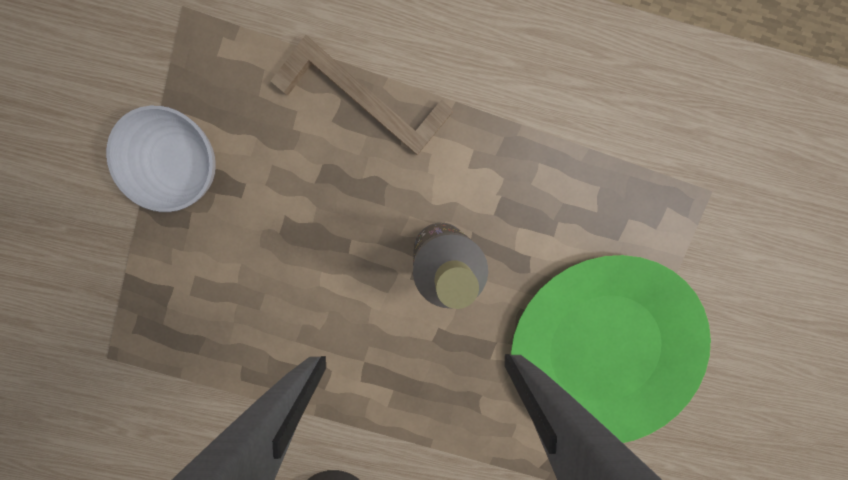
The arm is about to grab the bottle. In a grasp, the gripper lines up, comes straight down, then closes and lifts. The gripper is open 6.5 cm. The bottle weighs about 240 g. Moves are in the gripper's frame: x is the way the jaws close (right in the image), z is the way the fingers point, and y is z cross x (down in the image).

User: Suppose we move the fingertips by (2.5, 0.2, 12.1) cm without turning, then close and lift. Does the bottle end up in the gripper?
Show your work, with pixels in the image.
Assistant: Open fingertips: (405, 280) and (495, 280)
Their height above the table: 12.9 cm
Way in: clear.
The fingers overlap it by 2.2 cm from their tips.
Width at the pads: 2.7 cm
Once gripped, the pads press on it head-on.
Weight: about 240 g
Center of mass: (445, 261), 0.1 cm horizontally from the middle of where it's gripped
The pads can hold that.
Answer: Yes

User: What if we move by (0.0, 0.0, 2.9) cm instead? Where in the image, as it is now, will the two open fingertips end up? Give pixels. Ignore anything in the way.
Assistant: (343, 329) and (487, 328)

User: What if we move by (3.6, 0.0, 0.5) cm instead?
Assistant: (424, 354) and (593, 352)

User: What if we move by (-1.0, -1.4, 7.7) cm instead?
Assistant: (343, 273) and (454, 273)

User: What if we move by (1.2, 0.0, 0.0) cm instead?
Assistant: (358, 361) and (535, 359)
